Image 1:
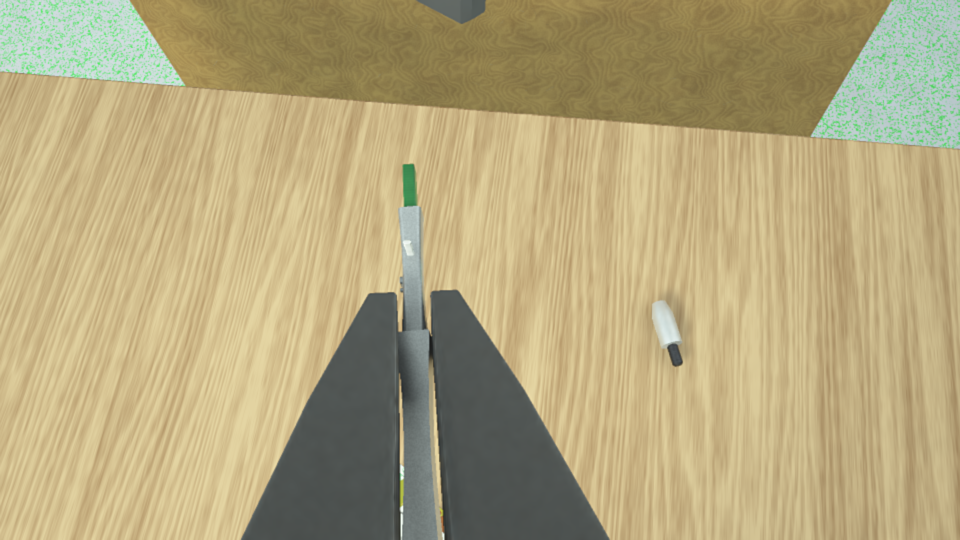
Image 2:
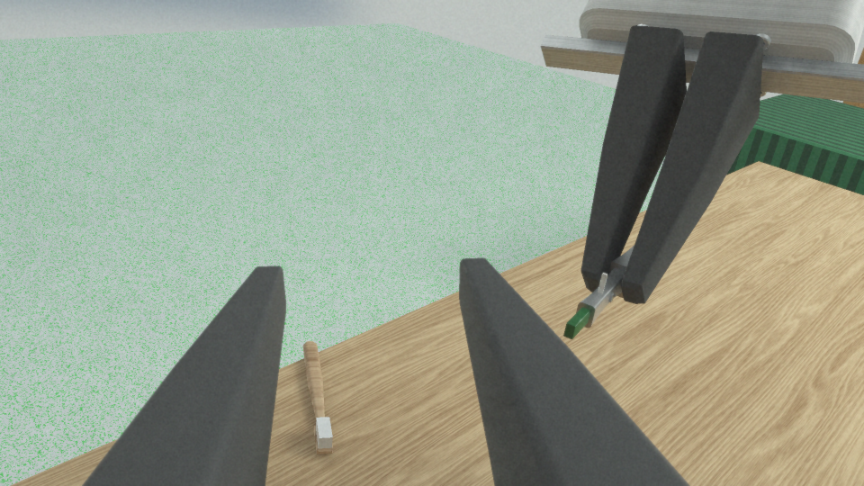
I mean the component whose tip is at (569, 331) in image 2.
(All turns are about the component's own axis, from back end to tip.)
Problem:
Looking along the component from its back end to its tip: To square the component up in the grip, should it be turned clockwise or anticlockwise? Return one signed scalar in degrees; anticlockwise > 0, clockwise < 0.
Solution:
-7

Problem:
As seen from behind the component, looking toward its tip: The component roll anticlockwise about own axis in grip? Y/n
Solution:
yes

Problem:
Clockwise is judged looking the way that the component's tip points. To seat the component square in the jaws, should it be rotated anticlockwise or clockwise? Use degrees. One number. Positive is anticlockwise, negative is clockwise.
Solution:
-7
